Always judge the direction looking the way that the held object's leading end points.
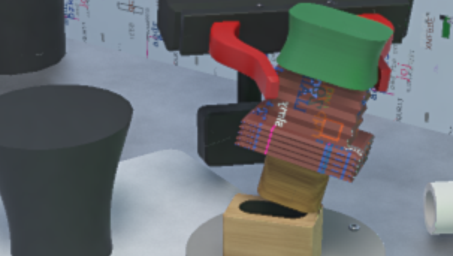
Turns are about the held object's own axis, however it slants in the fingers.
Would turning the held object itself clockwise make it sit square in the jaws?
no
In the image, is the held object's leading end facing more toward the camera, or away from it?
away
